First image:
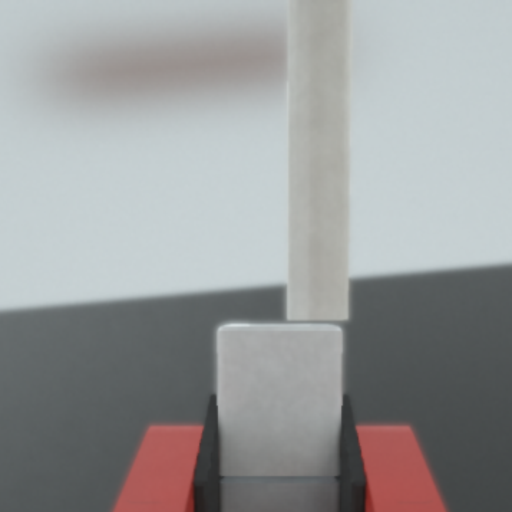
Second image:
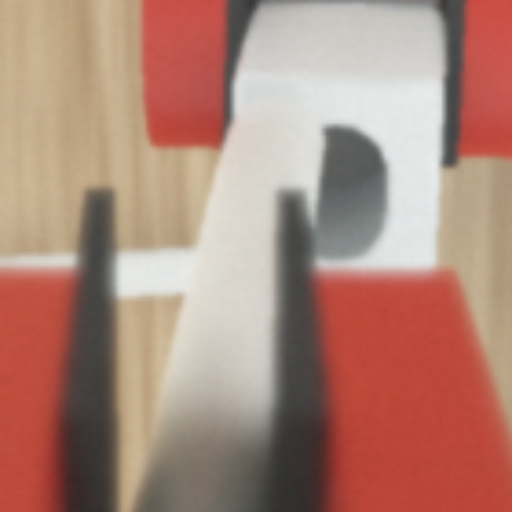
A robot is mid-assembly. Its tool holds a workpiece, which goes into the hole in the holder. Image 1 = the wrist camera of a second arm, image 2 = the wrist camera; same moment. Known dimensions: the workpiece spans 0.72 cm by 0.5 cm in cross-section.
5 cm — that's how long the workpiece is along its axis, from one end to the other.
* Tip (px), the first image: (318, 320)
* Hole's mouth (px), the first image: (279, 324)
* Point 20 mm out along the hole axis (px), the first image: (279, 92)
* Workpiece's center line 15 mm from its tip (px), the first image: (319, 143)
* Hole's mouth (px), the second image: (334, 195)
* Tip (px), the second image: (269, 161)
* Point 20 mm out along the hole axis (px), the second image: (316, 346)
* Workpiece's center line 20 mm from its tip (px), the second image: (240, 307)
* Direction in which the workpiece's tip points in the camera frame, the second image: [0.11, -0.46, 0.88]
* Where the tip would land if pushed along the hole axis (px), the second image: (270, 158)
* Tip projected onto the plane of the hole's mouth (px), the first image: (317, 325)
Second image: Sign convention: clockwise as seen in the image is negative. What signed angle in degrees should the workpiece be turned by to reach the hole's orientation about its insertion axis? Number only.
16
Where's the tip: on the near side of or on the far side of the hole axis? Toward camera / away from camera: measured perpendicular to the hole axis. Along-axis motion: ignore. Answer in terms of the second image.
Near side
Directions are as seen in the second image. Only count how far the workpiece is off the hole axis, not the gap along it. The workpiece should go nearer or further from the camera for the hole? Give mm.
Further, 1.5 mm.
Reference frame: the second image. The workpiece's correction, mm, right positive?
3.7 mm
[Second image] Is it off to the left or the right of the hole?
left
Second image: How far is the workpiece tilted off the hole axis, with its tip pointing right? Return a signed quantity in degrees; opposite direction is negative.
0
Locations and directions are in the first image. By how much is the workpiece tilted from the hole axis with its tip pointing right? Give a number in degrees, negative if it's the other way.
0
